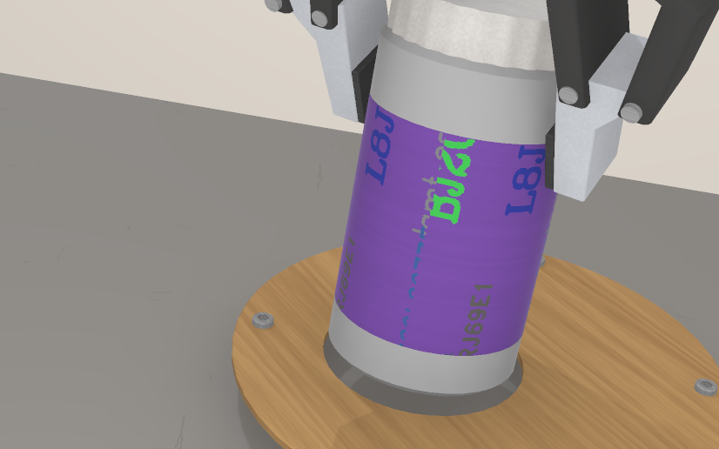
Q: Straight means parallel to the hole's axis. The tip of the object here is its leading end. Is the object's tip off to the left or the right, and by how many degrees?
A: The left, 3°
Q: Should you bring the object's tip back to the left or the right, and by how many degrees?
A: The right, 3°
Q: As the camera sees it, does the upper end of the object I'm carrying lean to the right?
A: Yes
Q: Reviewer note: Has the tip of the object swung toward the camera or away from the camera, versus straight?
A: The tip has swung 6° toward the camera.
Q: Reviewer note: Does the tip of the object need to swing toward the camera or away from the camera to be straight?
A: The tip needs to swing 6° away from the camera.
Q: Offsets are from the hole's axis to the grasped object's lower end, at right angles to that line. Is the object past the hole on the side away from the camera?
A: No
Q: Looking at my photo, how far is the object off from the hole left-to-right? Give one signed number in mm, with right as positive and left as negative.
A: -1 mm
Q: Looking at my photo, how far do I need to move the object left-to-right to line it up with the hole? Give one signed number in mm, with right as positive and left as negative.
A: +1 mm
